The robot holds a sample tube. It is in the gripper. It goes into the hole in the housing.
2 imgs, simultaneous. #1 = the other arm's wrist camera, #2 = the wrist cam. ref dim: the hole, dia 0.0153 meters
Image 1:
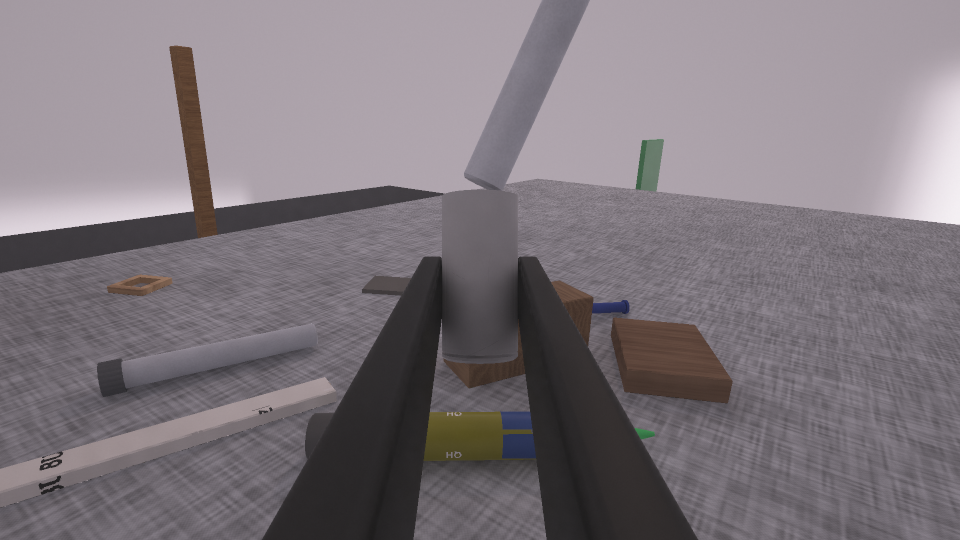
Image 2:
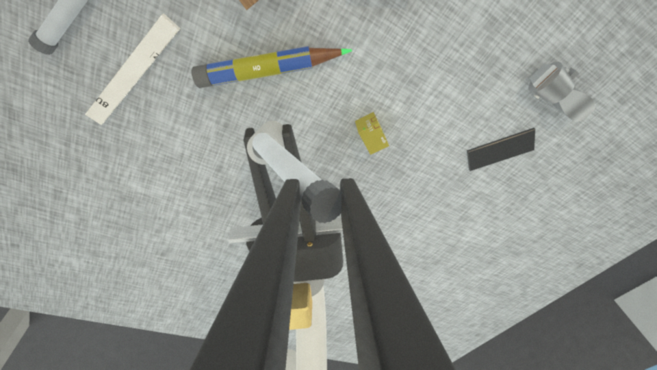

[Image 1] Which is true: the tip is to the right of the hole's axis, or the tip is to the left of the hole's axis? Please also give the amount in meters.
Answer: 0.0005 m right
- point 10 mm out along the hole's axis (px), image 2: (261,152)
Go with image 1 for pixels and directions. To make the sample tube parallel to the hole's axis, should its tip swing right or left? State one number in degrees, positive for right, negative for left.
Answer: 24.7
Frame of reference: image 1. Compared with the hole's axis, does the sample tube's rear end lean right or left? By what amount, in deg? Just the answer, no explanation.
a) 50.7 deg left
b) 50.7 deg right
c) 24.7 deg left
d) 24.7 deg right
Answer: d
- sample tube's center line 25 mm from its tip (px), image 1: (515,111)
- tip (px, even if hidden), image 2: (261,142)
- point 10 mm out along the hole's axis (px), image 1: (479,163)
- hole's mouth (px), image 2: (263,148)
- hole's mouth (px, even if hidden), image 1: (479,196)
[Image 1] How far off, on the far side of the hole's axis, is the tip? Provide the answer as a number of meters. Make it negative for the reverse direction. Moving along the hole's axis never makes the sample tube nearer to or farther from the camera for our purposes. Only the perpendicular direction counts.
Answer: 0.0056
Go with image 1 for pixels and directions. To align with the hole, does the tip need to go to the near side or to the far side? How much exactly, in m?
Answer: 0.0056 m to the near side
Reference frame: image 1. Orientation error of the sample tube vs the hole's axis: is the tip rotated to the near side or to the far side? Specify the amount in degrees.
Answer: 6.3 deg to the far side
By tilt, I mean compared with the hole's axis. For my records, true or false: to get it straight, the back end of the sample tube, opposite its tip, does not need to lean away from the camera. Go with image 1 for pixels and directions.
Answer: False
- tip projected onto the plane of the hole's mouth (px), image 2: (263,140)
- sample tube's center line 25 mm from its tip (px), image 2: (273,153)
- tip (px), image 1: (481,185)
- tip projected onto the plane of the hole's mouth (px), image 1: (481,199)
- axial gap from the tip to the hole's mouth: 0.0046 m
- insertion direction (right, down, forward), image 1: [0.00, 1.00, -0.02]
